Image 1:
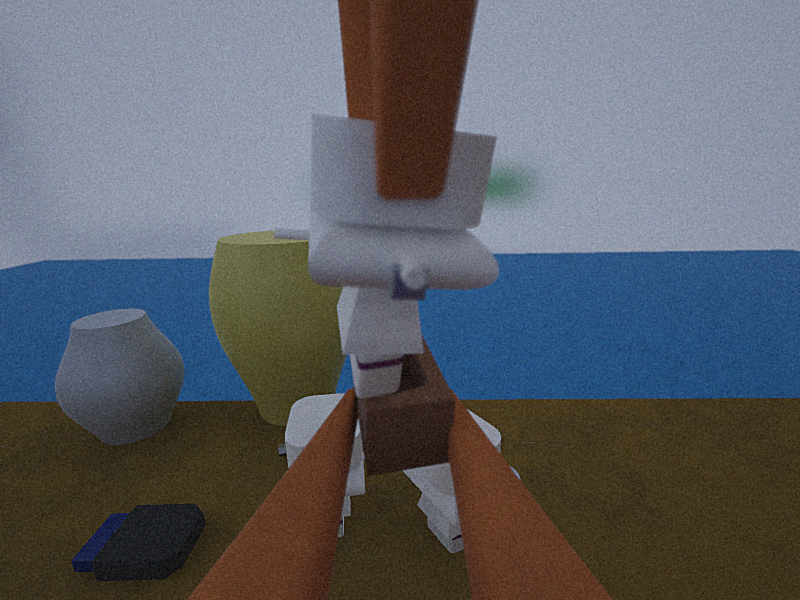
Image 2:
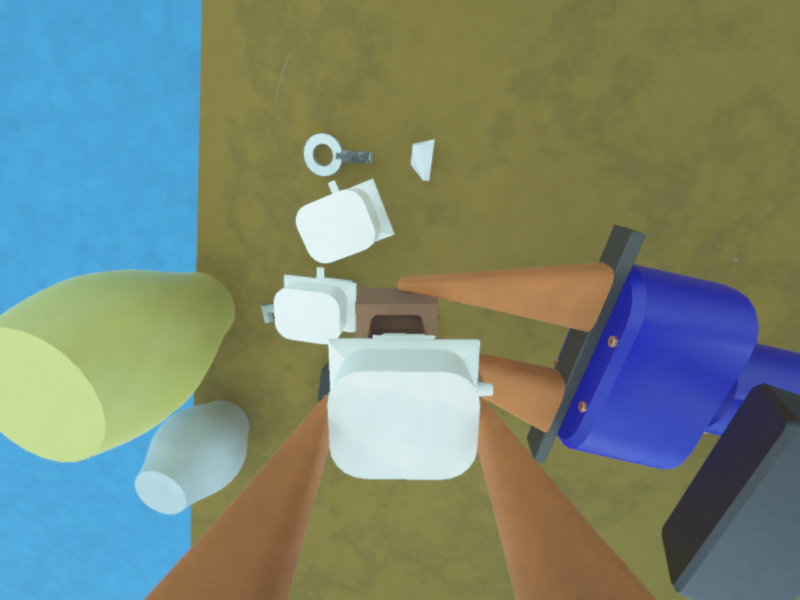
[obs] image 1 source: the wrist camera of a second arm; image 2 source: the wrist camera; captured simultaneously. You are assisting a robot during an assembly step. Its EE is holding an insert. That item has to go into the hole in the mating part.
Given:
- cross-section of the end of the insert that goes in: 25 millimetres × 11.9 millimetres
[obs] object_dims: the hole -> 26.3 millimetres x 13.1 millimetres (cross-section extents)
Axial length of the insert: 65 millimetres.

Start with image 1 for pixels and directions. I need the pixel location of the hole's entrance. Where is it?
[397, 363]
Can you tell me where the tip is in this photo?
[372, 370]
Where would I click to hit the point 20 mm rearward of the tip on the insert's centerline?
[378, 308]
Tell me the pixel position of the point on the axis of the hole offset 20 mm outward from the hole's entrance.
[397, 303]
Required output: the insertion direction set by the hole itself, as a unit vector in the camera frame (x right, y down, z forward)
[-0.01, 0.90, 0.43]
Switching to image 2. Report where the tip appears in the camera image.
[403, 345]
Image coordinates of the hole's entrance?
[396, 328]
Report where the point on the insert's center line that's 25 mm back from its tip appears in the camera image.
[403, 369]
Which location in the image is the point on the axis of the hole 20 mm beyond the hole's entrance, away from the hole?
[395, 349]
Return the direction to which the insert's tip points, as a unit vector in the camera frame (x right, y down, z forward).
[0.01, -0.26, 0.97]
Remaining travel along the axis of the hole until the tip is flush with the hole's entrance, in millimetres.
0.7 mm
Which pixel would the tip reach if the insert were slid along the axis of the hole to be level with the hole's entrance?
[403, 344]
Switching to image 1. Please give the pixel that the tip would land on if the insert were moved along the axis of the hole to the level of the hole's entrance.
[372, 372]
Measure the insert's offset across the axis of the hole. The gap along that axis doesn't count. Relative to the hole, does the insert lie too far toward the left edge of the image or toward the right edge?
It lies too far toward the left edge.
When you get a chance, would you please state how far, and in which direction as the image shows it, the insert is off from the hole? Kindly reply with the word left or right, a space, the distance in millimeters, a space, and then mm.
left 7.2 mm
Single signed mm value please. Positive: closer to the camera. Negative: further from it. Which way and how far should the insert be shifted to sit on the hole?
-4.5
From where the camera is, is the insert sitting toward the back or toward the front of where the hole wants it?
front
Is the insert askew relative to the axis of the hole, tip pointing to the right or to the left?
Left
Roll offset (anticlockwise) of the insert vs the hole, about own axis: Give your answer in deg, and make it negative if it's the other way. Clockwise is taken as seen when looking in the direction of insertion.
-1
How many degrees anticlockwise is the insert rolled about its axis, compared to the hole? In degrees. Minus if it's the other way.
-1
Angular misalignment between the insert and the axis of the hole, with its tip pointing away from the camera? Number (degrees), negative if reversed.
-1
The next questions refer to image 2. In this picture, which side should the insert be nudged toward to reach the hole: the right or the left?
It should be nudged toward the left.
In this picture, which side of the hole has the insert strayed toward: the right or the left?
It has strayed toward the right.
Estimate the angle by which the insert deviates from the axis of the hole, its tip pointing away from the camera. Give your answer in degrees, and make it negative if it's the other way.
6
